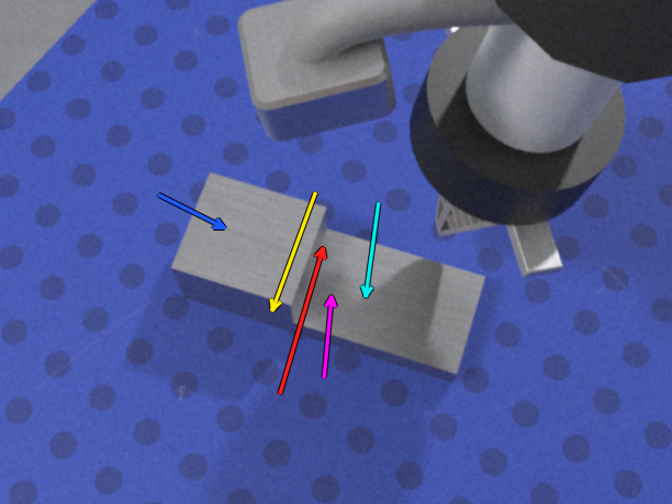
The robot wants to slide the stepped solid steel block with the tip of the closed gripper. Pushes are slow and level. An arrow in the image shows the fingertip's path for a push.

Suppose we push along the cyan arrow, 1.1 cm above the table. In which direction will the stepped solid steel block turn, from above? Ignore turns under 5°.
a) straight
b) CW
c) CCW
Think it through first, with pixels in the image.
The push goes from [378, 203] to [365, 296].
In the image, it goes mostly down.
The center of mass is at [300, 271].
The push's line passes right of the center of mass.
Pushing down, right of the center of mass, turns it clockwise.
Answer: b
